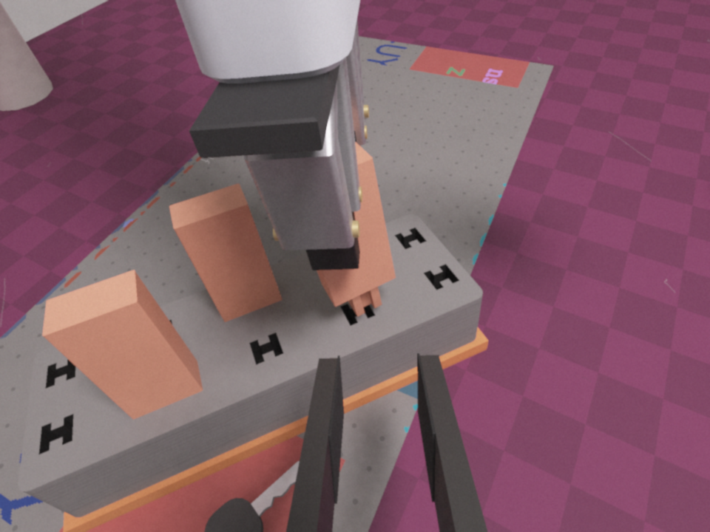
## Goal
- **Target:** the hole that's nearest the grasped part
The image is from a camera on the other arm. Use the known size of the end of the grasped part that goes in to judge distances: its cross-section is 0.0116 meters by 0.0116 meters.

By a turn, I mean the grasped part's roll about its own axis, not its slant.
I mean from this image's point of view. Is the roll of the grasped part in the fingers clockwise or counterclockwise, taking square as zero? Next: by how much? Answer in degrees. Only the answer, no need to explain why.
counterclockwise, 28 degrees

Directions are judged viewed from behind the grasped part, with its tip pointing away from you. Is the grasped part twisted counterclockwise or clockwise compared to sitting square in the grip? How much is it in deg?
counterclockwise, 28 degrees
